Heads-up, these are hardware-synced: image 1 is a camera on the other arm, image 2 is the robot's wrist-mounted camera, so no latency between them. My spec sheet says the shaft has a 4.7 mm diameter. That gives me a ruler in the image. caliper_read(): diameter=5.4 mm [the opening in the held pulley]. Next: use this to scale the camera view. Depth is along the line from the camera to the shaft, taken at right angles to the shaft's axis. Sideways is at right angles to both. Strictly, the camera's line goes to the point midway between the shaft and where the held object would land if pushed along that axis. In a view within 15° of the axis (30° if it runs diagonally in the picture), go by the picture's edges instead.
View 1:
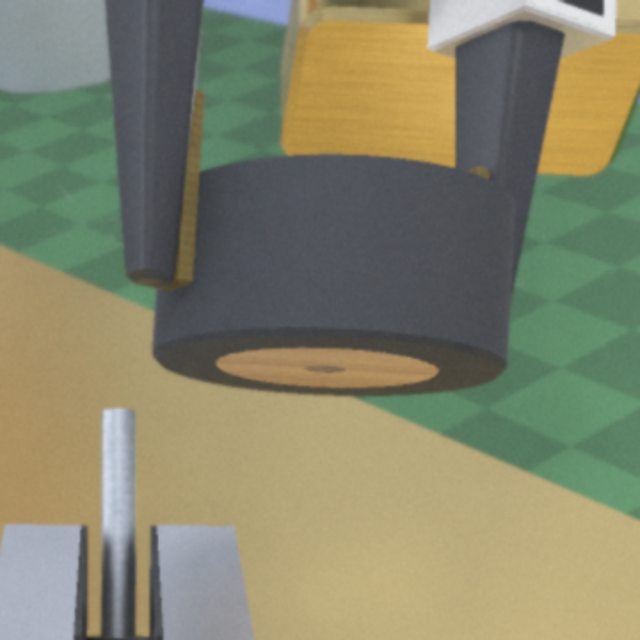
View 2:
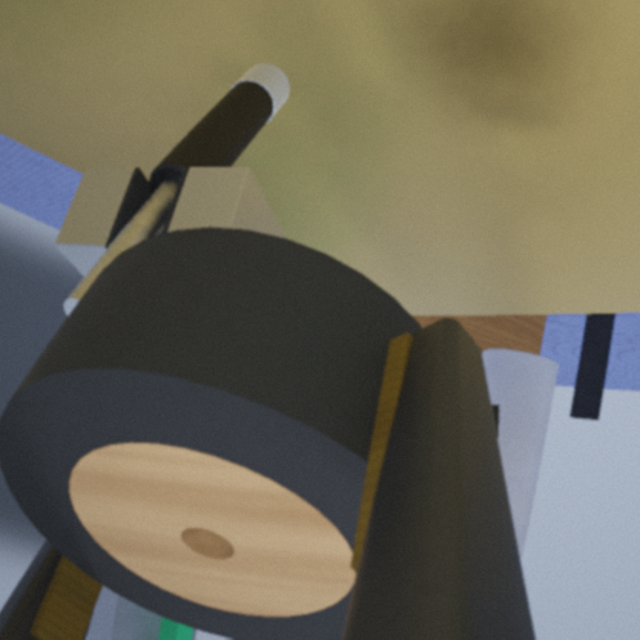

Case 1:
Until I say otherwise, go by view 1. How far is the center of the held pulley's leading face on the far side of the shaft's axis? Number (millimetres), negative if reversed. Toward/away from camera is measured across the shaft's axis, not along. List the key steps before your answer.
View 1: leading end at [325, 369], shaft at [119, 411]
View 2: leading end at [259, 392], shaft at [79, 313]
Let g be the gap along the axis, d the offset away from view 1's camera, and s the offset to the right in view 1
s ≈ 26.8 mm
In view 1 it looks 5.4 mm out along the axis: 0.99 g - 0.1 d + 0.01 s = 5.4
In view 2 it looks 21.6 mm across the axis (right is positive): -0.7 d + 0.71 s = 21.6
Solving: g = 4.8 mm, d = -3.7 mm
So: -3.7
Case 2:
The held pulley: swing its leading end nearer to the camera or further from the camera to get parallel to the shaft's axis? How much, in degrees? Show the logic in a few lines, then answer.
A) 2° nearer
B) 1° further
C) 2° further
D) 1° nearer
Leading end at [325, 369]
20 mm back along its center line: [334, 217]
If it were straight, that would be at [325, 215]
The difference has a component of 1.5 px further from the camera
At about 1.92 px/mm, that's 1.5 / 1.92 = 0.8 mm
Its tail end leans asin(0.8 / 20) = 2° that way, so its leading end points nearer to the camera
So: C
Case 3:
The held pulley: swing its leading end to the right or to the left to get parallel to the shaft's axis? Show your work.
Leading end at [325, 369]
20 mm back along its center line: [334, 217]
If it were straight, that would be at [325, 215]
The difference has a component of 9.1 px to the right
At about 7.83 px/mm, that's 9.1 / 7.83 = 1.2 mm
Its tail end leans asin(1.2 / 20) = 3° that way, so its leading end points to the left
So: Right
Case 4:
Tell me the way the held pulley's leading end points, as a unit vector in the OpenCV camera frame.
[-0.07, 1.00, -0.06]
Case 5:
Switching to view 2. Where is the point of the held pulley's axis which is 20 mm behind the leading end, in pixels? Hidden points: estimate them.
[210, 535]
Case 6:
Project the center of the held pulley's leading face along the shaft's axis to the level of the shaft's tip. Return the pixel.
[272, 363]
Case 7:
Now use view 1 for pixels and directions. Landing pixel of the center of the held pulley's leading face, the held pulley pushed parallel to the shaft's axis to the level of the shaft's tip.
[325, 407]
